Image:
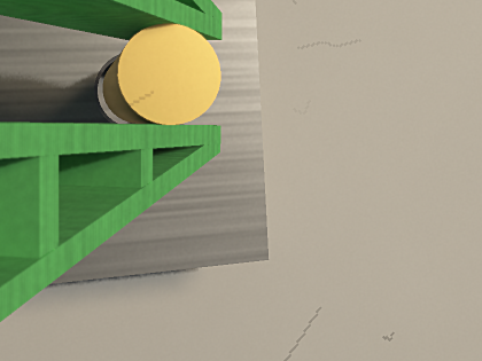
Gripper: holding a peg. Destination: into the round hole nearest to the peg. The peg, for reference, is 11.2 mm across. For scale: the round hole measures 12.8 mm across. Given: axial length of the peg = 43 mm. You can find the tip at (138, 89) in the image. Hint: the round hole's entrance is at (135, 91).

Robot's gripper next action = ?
It's lined up and straight, so guide it straight in.
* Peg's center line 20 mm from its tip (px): (150, 83)
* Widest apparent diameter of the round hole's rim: 75 px
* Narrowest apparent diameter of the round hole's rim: 72 px
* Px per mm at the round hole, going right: 5.9
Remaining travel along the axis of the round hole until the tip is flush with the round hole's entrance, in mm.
Unclear from nearly end-on: probably 2 to 17 mm. A side view would help.
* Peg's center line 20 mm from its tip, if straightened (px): (150, 83)
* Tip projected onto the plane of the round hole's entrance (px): (133, 91)
